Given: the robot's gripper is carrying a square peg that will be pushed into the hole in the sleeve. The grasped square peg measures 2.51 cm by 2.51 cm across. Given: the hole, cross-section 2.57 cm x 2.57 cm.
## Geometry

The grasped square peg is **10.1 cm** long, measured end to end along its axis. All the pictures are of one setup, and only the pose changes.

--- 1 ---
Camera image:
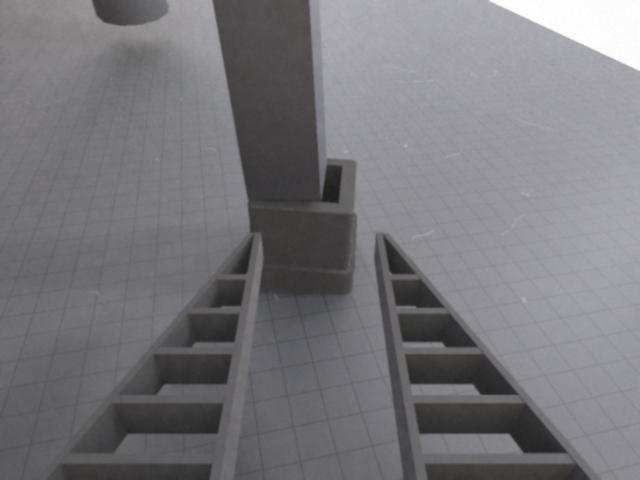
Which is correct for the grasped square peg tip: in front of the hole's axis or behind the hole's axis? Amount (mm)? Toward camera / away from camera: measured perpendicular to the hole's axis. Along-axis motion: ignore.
2.7 mm in front
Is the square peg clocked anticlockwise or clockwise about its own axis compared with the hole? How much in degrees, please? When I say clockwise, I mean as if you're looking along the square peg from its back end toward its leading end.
0 deg
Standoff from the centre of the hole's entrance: 1.1 mm

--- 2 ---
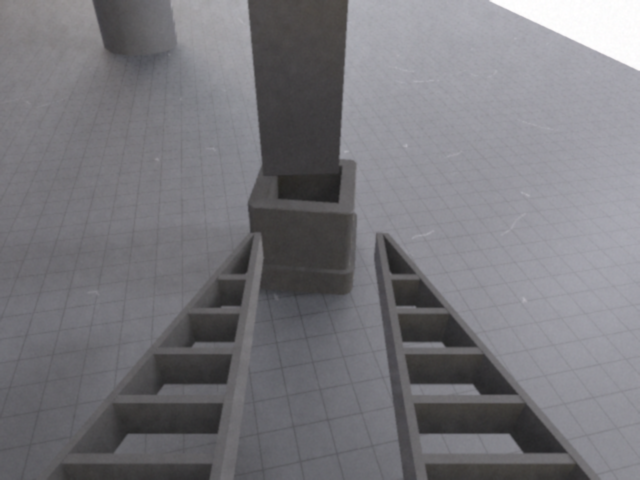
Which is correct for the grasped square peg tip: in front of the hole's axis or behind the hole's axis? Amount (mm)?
0.1 mm behind
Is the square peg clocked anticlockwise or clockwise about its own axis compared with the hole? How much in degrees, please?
9 deg anticlockwise
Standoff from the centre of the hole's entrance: 10.8 mm

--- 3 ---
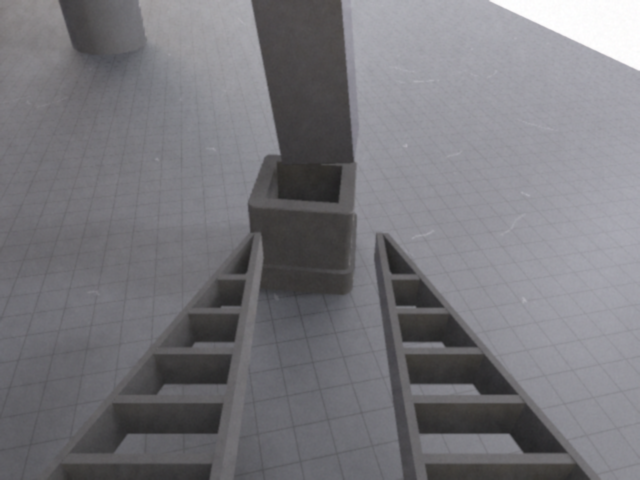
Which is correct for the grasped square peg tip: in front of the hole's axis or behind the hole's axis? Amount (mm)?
7.2 mm behind
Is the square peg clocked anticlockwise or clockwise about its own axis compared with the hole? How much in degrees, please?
3 deg clockwise
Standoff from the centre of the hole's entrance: 9.9 mm

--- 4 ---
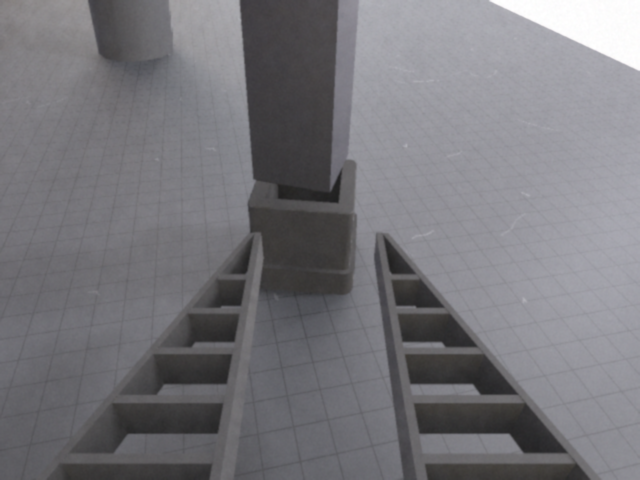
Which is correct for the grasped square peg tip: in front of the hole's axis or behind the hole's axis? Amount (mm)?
10.9 mm in front
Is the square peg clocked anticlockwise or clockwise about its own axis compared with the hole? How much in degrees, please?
10 deg clockwise
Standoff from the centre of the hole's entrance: 11.6 mm

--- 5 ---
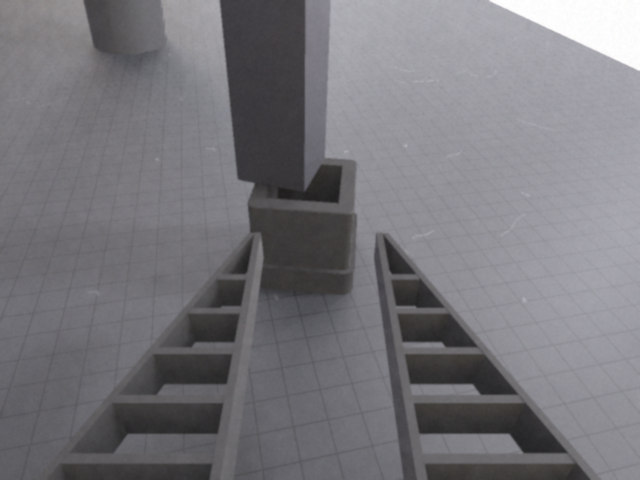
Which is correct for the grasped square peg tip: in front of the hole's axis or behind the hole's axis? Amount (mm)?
5.1 mm behind
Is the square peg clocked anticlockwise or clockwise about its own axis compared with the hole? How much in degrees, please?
12 deg clockwise
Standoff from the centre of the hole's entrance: 1.6 mm

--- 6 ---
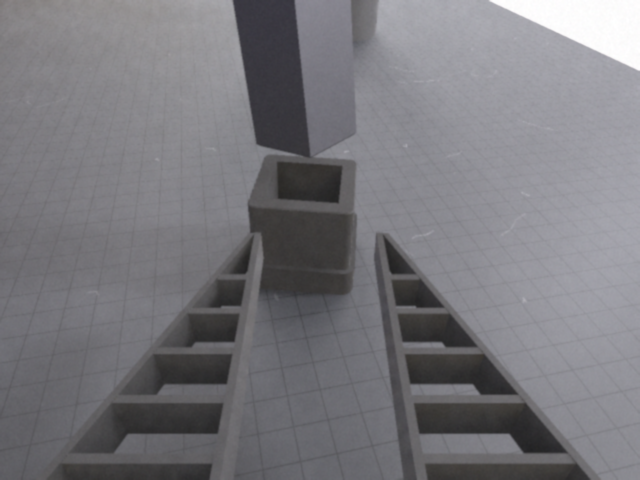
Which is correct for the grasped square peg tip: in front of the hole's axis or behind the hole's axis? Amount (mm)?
3.4 mm behind
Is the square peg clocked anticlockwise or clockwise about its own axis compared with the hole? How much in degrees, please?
34 deg clockwise
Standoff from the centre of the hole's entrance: 14.5 mm

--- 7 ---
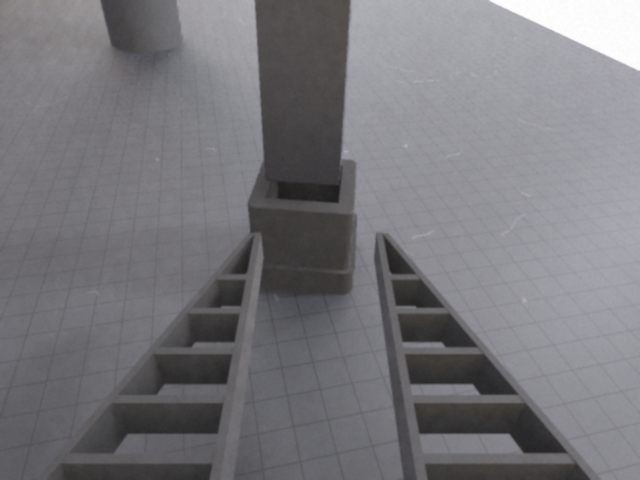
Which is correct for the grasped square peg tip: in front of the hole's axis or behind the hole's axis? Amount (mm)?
0.0 mm
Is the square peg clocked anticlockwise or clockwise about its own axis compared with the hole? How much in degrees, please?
0 deg
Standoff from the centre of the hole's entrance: 6.3 mm

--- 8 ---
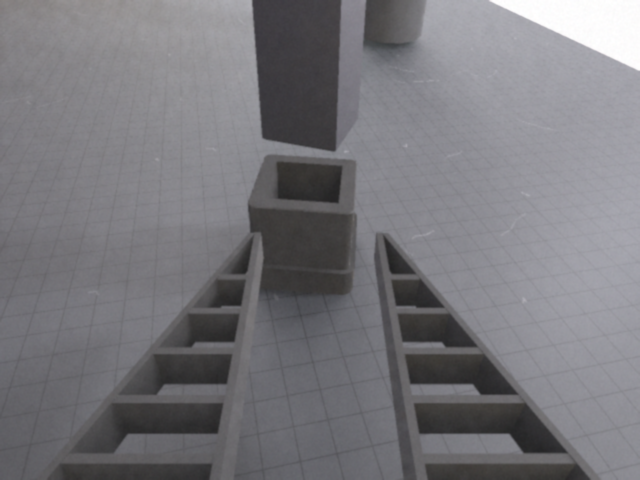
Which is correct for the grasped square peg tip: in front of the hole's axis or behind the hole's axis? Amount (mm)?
0.9 mm in front
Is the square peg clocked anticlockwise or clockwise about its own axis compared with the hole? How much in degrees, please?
14 deg clockwise
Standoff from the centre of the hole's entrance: 20.6 mm
